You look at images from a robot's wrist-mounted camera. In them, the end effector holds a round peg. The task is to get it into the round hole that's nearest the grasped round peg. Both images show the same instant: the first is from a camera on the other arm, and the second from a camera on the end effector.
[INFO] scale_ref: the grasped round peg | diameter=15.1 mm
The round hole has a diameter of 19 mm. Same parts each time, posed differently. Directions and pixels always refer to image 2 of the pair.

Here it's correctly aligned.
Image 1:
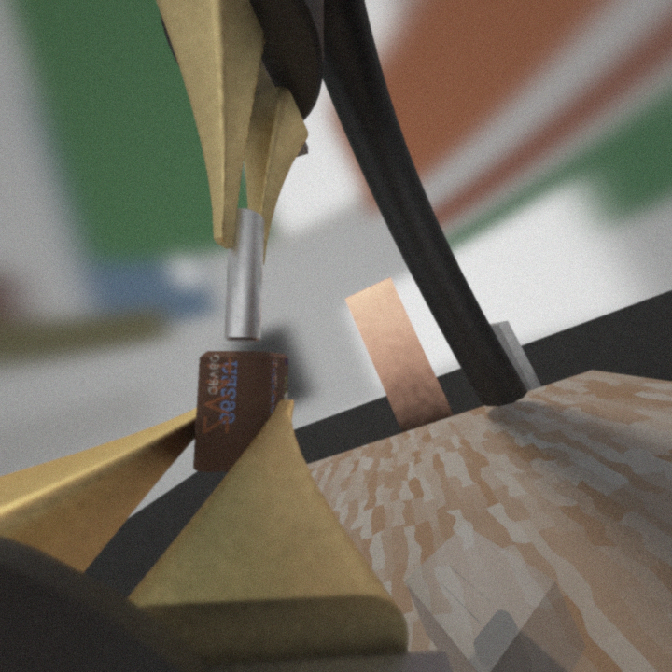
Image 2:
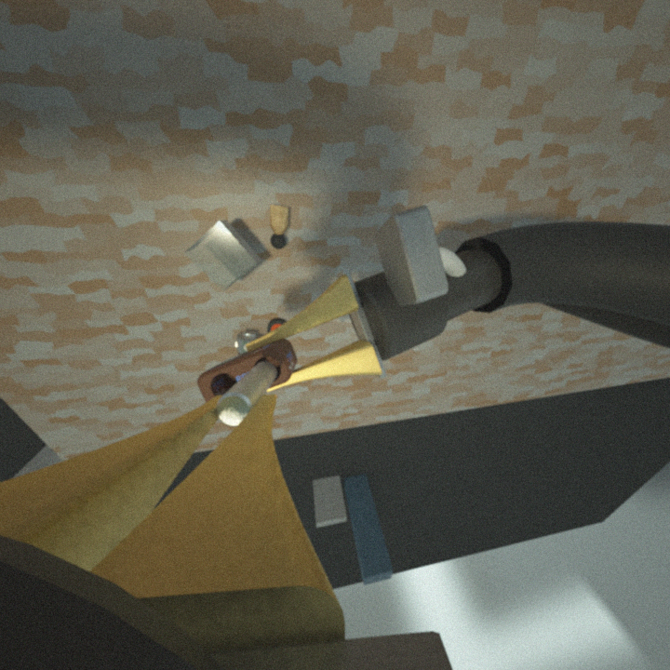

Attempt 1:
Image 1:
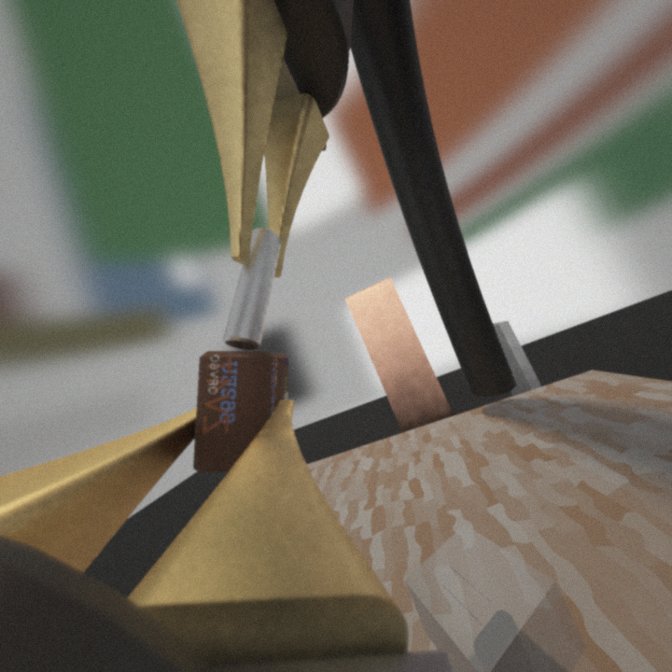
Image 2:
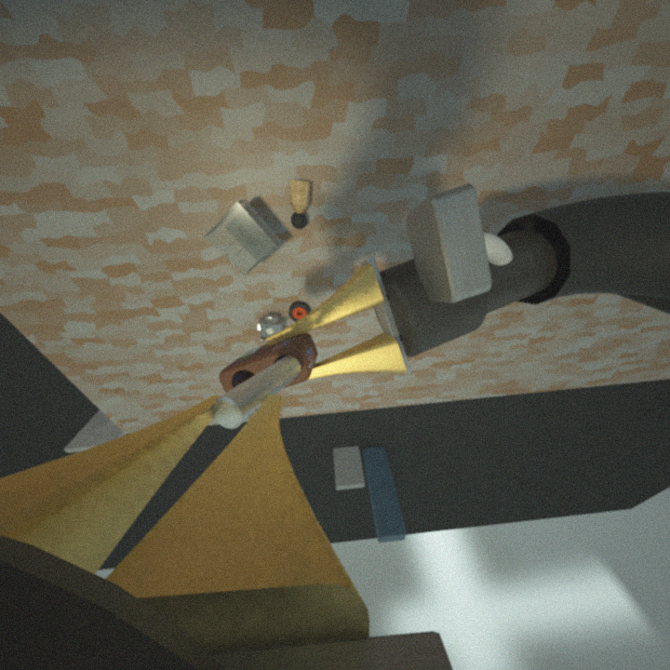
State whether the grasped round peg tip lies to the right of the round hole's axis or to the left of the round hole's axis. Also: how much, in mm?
Right, 3.8 mm
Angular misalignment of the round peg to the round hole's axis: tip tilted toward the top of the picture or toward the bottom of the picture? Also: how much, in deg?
0°
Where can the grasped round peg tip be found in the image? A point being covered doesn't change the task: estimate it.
(291, 366)
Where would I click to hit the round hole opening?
(286, 368)
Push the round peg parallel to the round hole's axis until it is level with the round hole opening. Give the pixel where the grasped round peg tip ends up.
(291, 365)
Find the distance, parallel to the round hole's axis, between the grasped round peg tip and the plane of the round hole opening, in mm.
2.7 mm

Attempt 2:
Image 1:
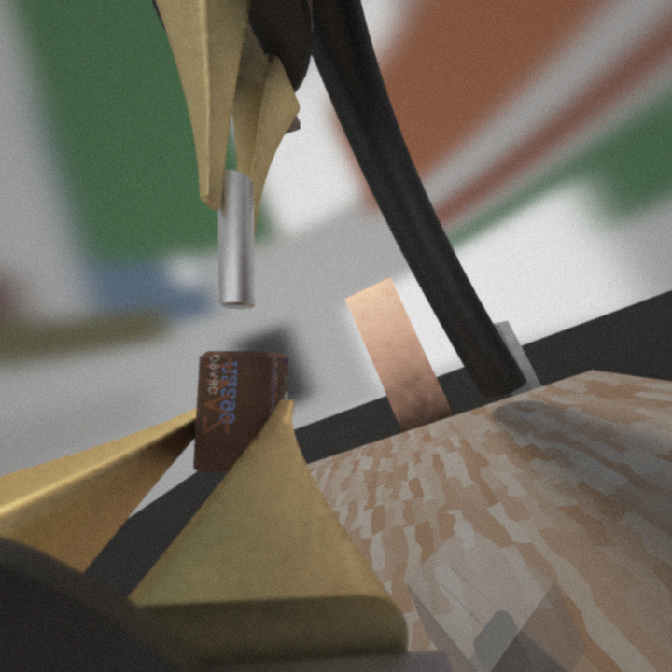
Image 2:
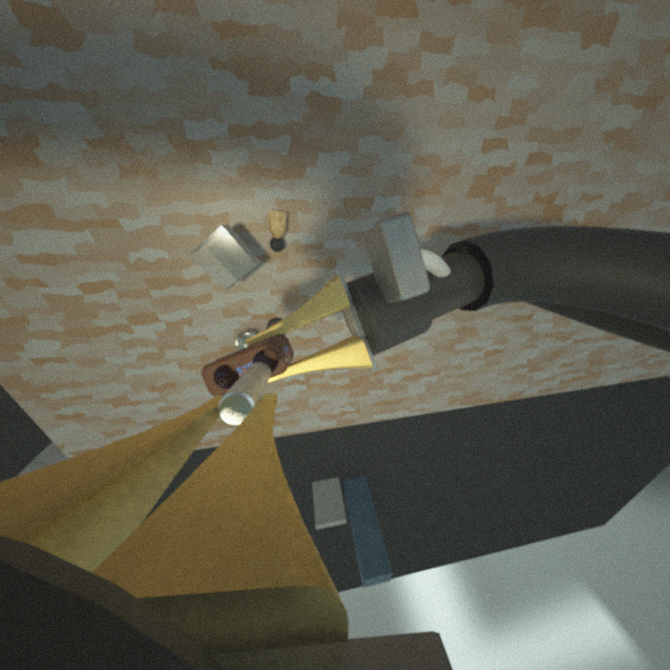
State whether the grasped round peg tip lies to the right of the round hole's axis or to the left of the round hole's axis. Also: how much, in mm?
Right, 0.7 mm
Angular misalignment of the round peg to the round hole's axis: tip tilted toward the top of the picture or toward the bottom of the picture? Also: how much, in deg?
0°
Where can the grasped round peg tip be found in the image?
(259, 373)
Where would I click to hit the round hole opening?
(265, 361)
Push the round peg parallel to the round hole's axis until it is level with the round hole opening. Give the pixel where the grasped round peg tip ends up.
(266, 365)
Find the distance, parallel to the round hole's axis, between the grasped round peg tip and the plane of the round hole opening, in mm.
20.1 mm

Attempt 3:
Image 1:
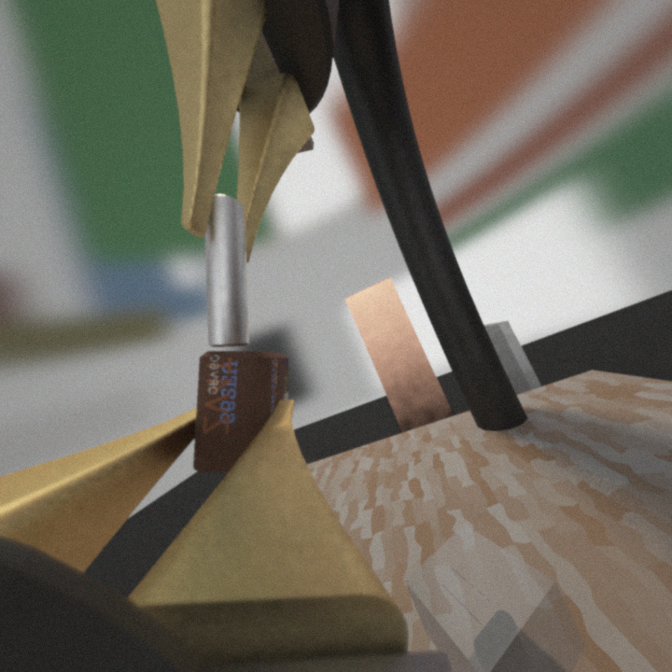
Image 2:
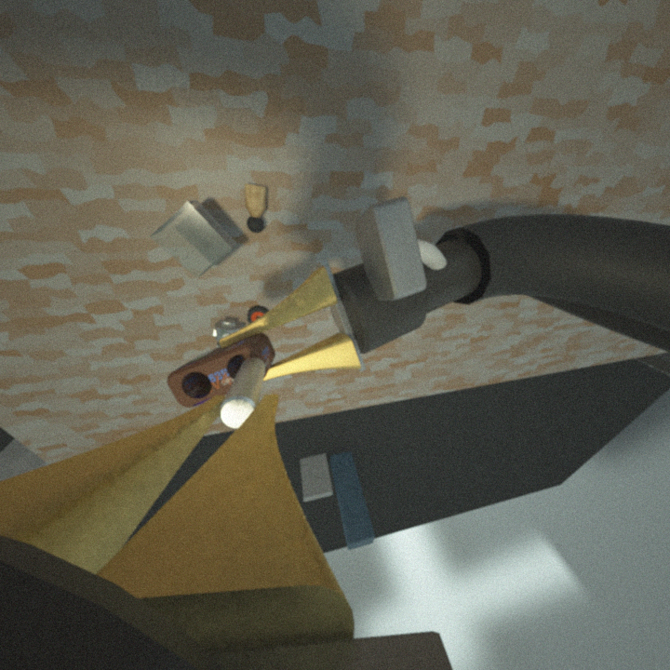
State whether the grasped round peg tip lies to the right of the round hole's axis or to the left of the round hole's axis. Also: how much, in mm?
Right, 8.2 mm
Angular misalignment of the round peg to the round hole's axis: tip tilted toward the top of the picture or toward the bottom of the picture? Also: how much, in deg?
0°
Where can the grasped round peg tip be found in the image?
(253, 367)
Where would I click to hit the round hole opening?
(241, 367)
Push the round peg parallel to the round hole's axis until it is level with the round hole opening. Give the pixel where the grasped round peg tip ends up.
(254, 366)
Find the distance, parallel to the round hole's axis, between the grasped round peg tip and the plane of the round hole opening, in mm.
2.1 mm
